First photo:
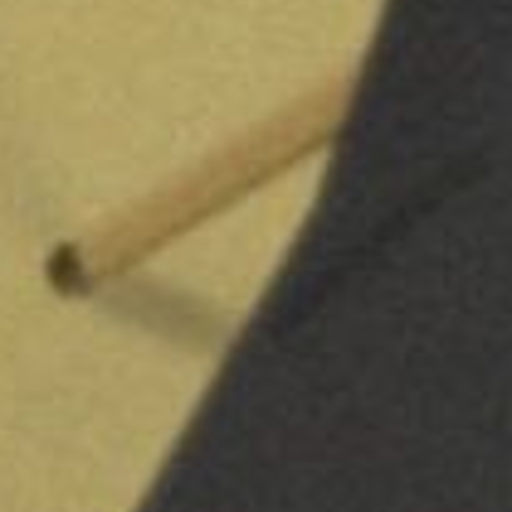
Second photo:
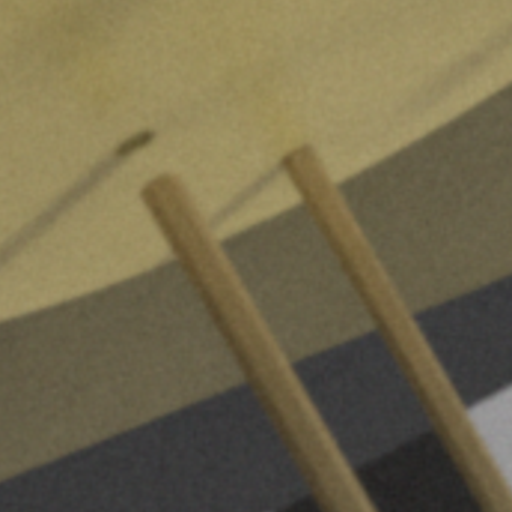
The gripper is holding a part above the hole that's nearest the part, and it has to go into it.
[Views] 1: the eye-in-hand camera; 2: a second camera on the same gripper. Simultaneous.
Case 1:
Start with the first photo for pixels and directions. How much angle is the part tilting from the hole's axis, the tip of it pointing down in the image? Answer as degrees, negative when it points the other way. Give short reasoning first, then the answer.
Tip at (99, 254)
20 mm back along its center line: (271, 145)
If it were straight, that would be at (271, 145)
The difference has a component of 0.0 px down in the image
At about 18.44 px/mm, that's 0.0 / 18.44 = 0.0 mm
Its tail end leans asin(0.0 / 20) = 0° that way
Answer: 0
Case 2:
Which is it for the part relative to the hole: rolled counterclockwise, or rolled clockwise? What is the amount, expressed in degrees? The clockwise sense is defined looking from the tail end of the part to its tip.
clockwise, 2°
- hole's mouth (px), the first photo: (73, 270)
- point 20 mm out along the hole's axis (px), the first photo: (241, 164)
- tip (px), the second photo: (158, 182)
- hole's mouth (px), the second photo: (134, 143)
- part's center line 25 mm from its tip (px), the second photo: (322, 465)
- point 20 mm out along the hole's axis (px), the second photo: (265, 368)
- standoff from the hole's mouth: 3.5 mm
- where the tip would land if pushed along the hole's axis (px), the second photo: (135, 142)
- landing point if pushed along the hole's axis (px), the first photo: (71, 271)
